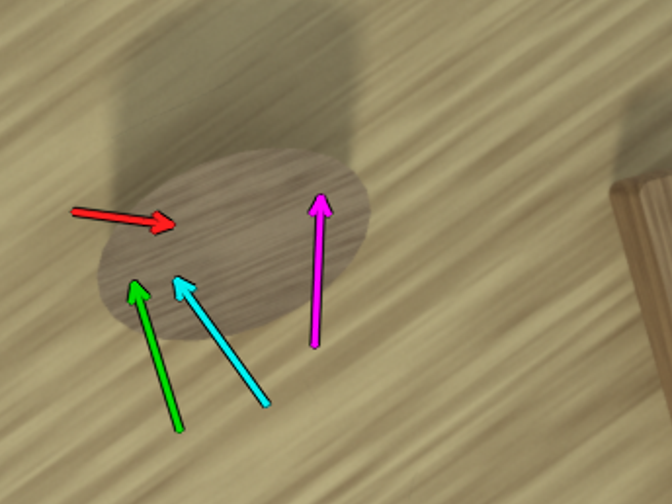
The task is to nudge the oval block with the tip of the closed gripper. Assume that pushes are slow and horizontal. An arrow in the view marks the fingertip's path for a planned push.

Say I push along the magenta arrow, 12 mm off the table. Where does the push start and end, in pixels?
From [314, 345] to [321, 197]

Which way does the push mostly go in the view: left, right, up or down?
up

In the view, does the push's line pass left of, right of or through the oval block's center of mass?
Right of it

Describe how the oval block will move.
It slides, and turns counterclockwise by about 35° (seen from above).
